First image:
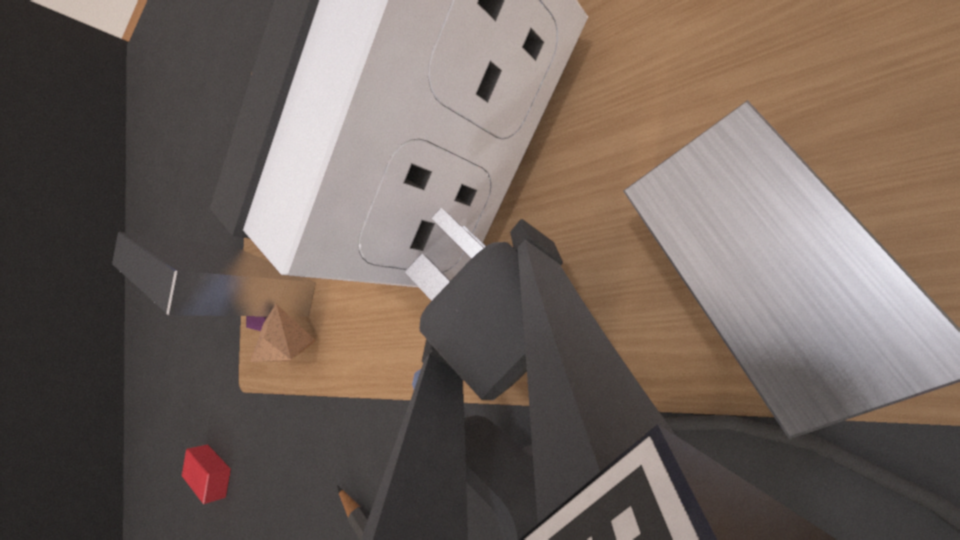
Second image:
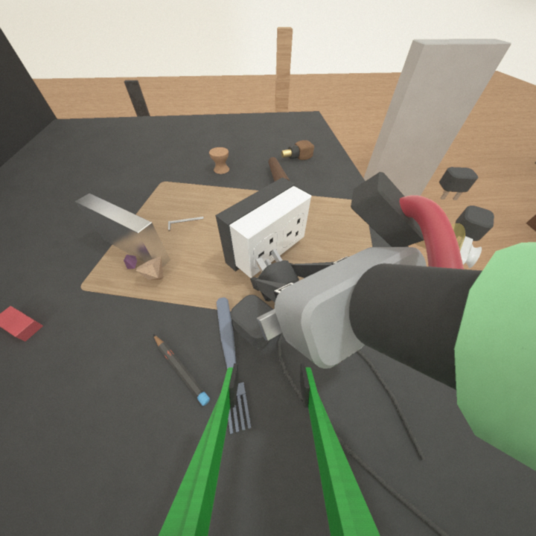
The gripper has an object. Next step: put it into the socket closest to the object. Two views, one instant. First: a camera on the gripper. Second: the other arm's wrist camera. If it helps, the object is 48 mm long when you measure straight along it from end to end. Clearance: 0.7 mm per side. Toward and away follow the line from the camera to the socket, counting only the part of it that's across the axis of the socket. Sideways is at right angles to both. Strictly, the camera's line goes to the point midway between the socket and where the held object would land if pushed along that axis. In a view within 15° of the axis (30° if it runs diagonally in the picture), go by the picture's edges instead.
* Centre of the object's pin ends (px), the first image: (431, 245)
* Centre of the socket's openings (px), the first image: (431, 214)
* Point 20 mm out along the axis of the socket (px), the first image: (473, 240)
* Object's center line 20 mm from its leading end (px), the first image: (473, 289)
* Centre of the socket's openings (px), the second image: (265, 251)
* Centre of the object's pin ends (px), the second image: (263, 257)
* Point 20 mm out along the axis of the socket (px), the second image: (277, 260)
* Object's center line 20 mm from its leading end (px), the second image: (271, 271)
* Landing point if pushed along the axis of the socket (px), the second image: (260, 255)
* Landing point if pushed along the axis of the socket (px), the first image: (422, 239)

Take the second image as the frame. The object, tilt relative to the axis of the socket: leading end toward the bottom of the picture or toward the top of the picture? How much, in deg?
Up, 21°

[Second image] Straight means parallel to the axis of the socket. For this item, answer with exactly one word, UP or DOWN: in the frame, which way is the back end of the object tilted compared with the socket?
DOWN

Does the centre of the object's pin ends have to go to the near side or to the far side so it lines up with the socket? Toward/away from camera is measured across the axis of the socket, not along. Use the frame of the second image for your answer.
Far side

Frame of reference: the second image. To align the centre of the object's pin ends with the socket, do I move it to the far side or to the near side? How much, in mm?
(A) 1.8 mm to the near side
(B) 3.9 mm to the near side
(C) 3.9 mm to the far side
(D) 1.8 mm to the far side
C

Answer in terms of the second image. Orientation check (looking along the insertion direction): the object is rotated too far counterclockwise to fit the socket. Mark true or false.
False

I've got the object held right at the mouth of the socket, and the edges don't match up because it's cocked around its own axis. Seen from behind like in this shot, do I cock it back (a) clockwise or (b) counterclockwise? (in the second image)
b

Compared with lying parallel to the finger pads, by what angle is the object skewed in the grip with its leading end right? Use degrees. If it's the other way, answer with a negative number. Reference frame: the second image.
0
